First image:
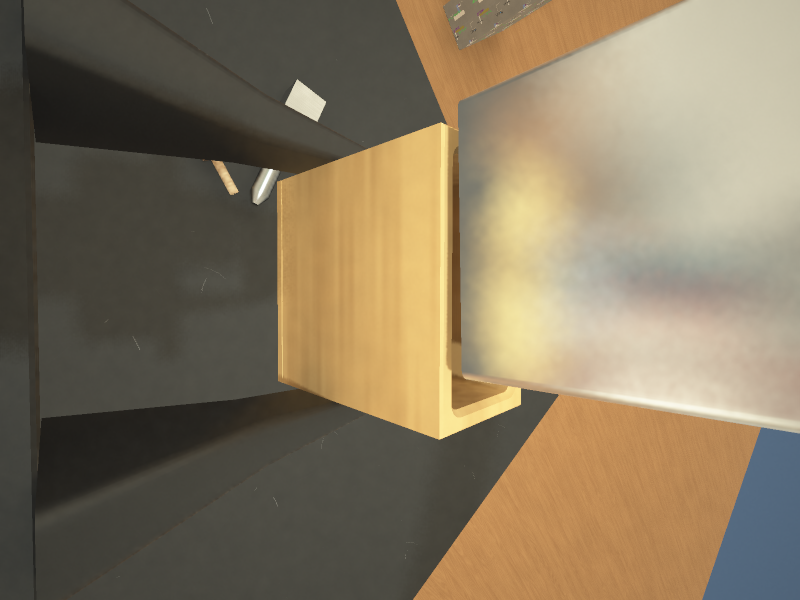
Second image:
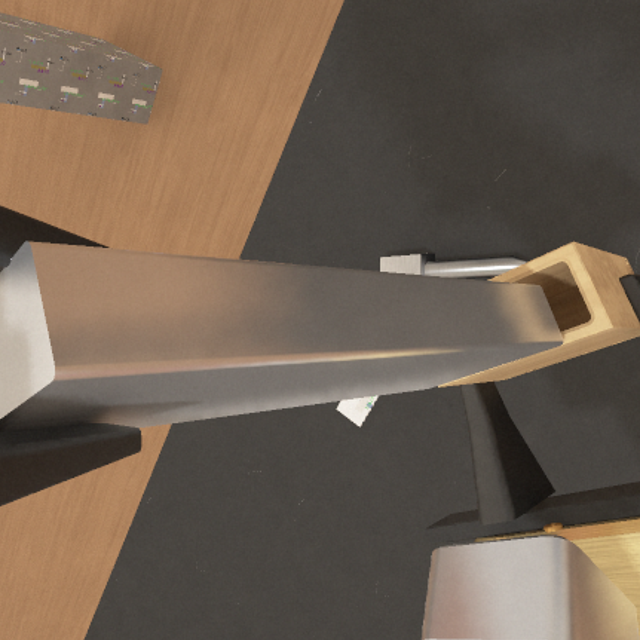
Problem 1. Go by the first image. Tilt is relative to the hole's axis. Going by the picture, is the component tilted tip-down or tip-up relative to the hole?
tip-down

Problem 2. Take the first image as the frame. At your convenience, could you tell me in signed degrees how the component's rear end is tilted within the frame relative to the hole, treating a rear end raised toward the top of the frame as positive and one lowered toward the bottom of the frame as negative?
+2°

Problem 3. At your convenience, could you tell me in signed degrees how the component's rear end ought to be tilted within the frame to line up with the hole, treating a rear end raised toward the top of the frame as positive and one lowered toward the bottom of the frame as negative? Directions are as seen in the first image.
-2°

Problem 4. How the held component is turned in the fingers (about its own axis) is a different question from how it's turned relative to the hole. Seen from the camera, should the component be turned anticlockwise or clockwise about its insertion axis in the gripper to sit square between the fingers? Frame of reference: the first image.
Clockwise

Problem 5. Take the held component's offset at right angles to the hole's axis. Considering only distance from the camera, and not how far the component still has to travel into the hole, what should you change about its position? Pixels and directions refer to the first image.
Move it farther from the camera

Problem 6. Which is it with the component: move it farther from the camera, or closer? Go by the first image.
Move it farther from the camera, 3.3 mm.

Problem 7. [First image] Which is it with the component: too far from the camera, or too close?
Too close to the camera, 3.3 mm.

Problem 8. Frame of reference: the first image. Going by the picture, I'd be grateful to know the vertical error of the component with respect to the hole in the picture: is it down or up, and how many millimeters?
Up, 6.2 mm
